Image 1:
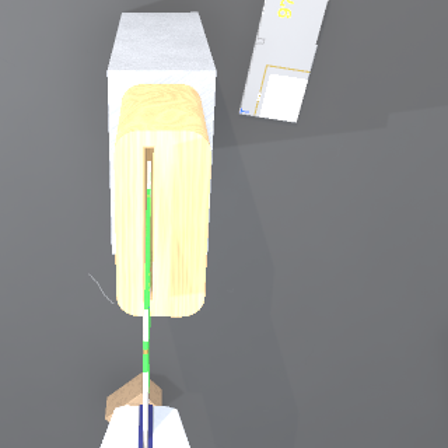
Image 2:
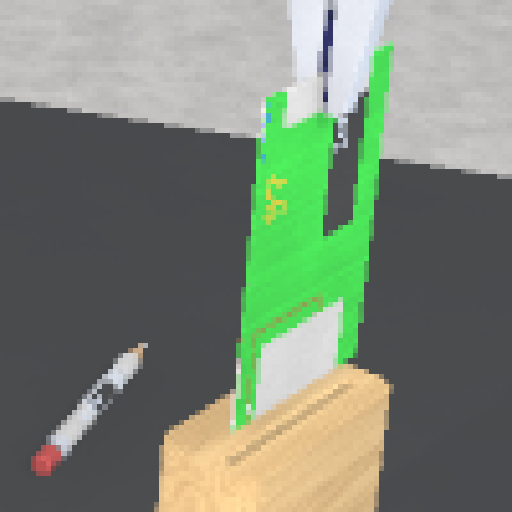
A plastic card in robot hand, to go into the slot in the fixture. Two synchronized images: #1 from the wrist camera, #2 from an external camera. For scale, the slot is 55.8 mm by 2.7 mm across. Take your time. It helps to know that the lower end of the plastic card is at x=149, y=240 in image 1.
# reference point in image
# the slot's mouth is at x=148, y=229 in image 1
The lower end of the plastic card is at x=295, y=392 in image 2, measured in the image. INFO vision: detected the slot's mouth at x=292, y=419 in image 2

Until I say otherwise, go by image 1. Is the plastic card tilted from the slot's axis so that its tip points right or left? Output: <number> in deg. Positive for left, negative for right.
0
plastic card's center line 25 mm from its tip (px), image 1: x=148, y=284
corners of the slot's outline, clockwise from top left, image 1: x=144, y=148, x=153, y=148, x=152, y=301, x=144, y=301
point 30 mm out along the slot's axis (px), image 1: x=147, y=279
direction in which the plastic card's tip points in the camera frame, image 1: [0.04, -0.44, 0.89]
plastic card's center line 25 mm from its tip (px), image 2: x=305, y=302
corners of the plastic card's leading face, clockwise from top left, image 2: x=233, y=429, x=349, y=356, x=352, y=357, x=236, y=431
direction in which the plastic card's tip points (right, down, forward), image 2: [-0.10, 0.89, 0.44]
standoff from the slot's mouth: 8 mm
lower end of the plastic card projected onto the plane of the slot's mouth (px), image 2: x=292, y=419
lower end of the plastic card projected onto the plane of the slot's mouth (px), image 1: x=149, y=229
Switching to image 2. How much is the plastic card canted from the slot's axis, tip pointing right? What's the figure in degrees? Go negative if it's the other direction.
0
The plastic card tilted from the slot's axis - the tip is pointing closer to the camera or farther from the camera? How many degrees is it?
0 degrees
